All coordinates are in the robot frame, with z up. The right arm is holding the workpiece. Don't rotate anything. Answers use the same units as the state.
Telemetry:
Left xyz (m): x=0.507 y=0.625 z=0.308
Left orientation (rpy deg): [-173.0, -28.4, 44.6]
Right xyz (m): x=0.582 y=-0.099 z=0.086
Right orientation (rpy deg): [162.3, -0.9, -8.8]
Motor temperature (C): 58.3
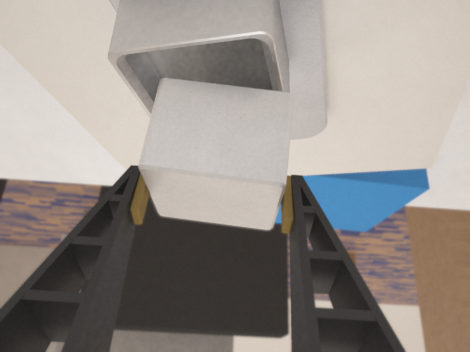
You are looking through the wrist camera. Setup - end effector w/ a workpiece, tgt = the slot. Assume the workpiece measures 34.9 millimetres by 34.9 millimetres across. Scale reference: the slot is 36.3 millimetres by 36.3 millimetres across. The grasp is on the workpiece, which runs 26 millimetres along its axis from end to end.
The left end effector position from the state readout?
x=0.507 y=0.625 z=0.308
